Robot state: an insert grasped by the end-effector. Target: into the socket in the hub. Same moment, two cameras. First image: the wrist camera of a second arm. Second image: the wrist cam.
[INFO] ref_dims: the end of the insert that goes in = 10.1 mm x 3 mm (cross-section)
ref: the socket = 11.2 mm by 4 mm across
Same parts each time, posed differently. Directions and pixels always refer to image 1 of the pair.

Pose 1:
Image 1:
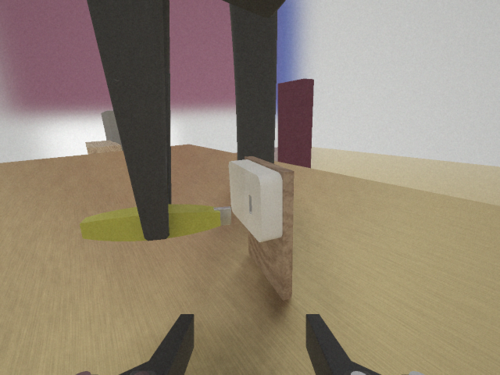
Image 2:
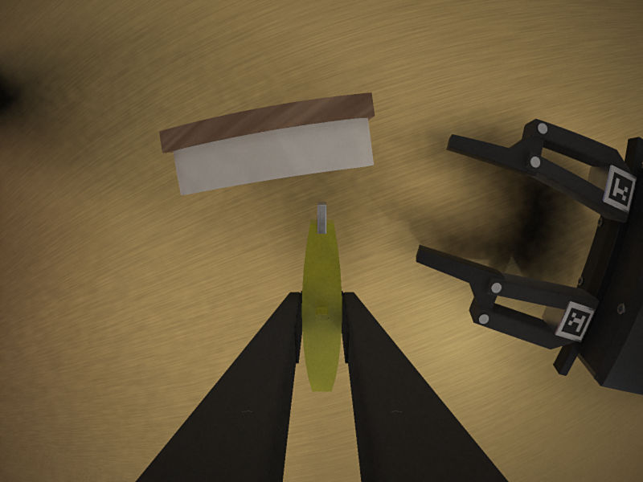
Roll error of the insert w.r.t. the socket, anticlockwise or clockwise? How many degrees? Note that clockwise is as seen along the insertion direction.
0 degrees
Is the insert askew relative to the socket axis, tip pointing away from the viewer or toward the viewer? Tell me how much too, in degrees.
6 degrees toward
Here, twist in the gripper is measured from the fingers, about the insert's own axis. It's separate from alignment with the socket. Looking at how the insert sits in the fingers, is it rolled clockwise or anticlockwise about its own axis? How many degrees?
0 degrees
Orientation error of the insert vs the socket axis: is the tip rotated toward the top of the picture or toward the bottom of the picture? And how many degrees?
6 degrees down
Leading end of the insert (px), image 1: (230, 215)
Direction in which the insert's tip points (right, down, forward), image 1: [0.97, -0.06, 0.23]

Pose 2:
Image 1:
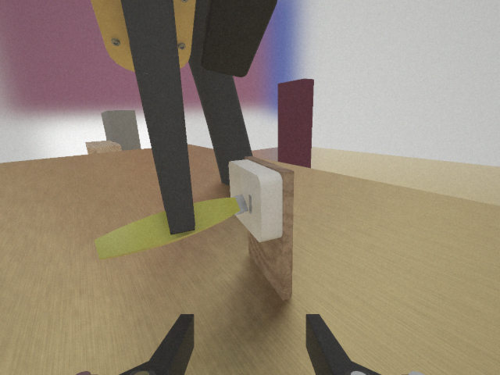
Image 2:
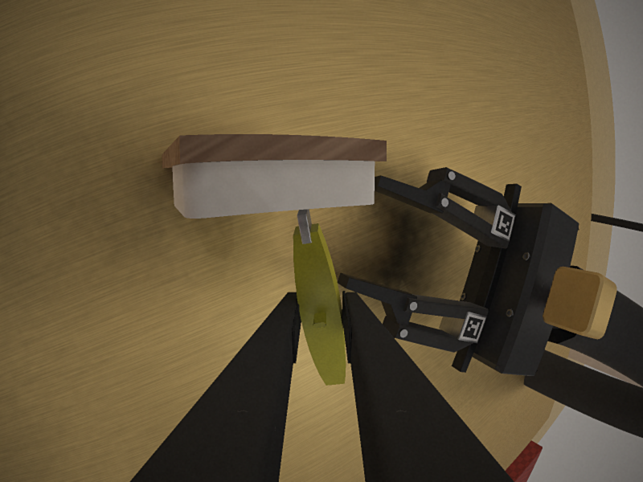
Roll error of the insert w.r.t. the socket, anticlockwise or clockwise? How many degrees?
32 degrees anticlockwise
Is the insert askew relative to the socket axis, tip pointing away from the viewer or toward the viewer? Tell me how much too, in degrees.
10 degrees away
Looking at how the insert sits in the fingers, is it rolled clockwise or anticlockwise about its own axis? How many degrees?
2 degrees anticlockwise
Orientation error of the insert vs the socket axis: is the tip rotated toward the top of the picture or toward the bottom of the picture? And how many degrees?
7 degrees up
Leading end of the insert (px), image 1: (244, 202)
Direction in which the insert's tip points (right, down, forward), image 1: [0.83, -0.24, 0.51]

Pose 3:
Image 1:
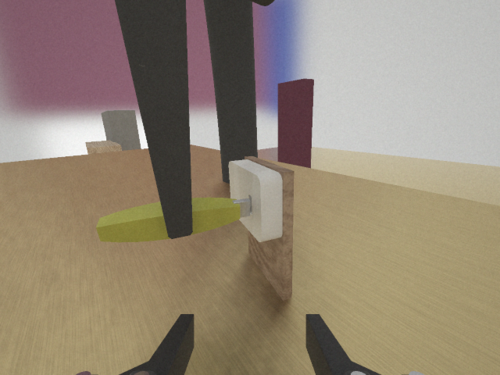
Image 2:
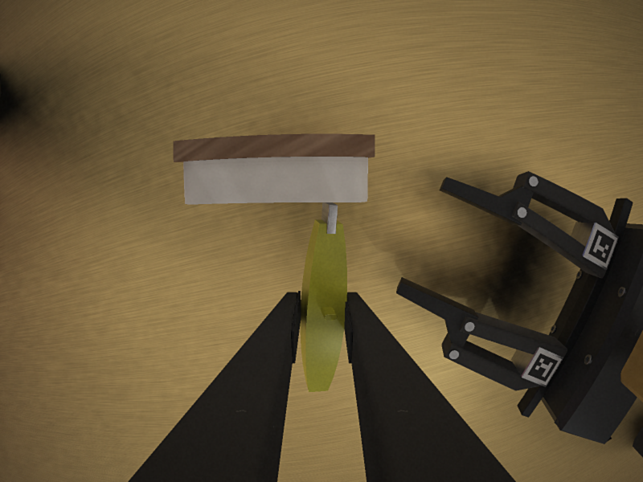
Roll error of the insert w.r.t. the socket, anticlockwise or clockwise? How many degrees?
12 degrees clockwise
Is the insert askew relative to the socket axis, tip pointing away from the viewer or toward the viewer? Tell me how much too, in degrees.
3 degrees toward
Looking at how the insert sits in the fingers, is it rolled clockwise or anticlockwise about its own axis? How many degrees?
12 degrees clockwise
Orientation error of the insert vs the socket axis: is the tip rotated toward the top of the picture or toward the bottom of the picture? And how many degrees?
2 degrees down
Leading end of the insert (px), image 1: (249, 207)
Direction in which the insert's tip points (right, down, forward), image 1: [0.95, -0.12, 0.29]

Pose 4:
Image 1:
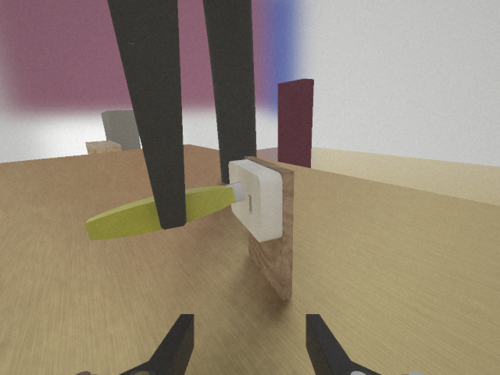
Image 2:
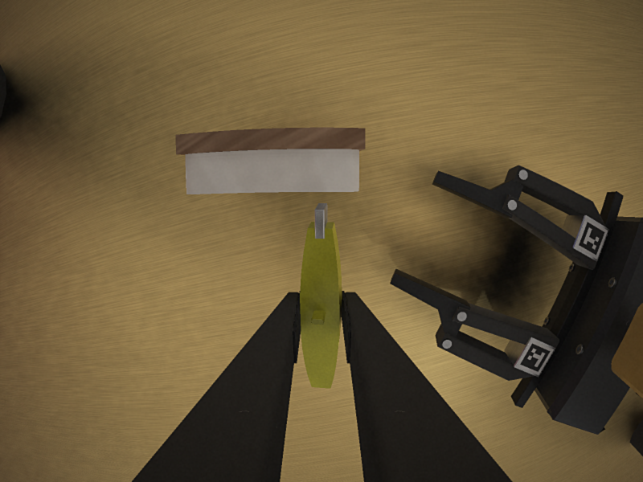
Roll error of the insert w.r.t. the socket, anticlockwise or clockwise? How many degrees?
6 degrees anticlockwise
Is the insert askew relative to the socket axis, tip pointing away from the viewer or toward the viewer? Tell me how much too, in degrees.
2 degrees toward
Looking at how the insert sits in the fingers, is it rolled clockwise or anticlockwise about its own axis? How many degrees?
6 degrees anticlockwise
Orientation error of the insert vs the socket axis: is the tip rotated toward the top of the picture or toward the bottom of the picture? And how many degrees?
5 degrees up
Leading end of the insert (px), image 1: (242, 190)
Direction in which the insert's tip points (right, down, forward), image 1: [0.92, -0.23, 0.32]
